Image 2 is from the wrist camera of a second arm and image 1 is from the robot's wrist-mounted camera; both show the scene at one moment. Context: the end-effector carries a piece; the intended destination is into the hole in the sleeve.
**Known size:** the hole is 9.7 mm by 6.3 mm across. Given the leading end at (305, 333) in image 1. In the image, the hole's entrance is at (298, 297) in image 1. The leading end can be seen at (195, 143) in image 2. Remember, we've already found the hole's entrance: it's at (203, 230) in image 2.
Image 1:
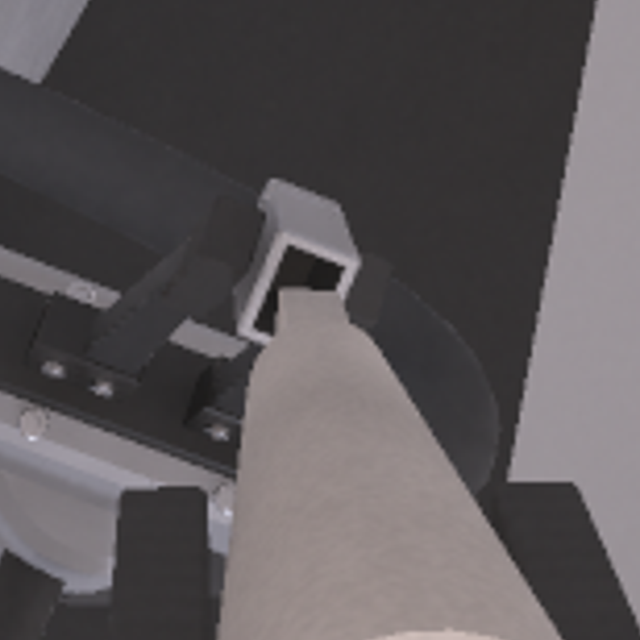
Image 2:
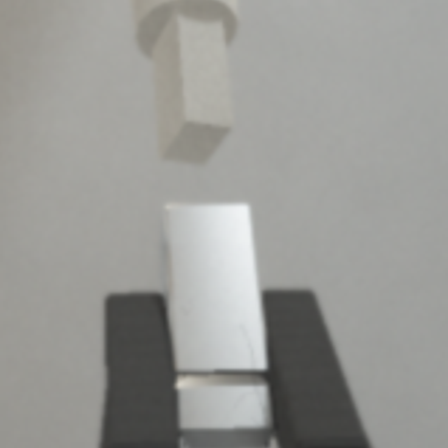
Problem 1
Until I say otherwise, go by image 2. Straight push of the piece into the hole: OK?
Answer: No. Twist the piece 17.5 deg clockwise, as seen from its tail end. Then push it straight in.
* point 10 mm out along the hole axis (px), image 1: (305, 330)
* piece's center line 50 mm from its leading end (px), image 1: (362, 599)
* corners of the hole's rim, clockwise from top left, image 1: (288, 245), (343, 267), (308, 349), (253, 327)
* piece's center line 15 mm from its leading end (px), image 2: (186, 40)
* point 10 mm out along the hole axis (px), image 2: (196, 150)
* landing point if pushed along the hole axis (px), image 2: (202, 229)
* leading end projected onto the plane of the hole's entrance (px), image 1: (297, 298)
